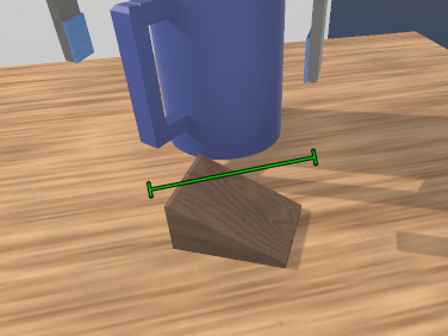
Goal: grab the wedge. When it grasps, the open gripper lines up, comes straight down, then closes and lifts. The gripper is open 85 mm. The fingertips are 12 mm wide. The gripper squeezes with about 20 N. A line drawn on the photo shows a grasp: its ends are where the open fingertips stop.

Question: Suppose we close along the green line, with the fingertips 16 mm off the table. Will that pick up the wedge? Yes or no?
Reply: No
